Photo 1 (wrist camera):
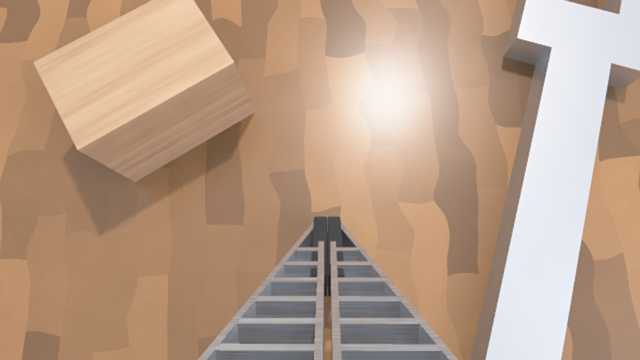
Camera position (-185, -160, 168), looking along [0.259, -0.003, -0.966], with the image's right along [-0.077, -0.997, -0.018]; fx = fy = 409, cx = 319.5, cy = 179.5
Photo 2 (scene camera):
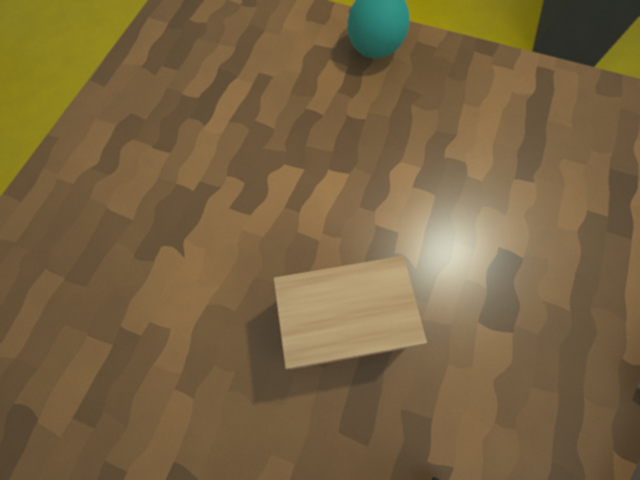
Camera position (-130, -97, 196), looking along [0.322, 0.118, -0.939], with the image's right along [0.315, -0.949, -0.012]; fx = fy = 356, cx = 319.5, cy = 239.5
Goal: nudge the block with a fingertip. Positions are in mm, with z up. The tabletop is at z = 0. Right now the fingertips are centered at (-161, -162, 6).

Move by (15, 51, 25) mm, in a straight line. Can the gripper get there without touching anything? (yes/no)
yes
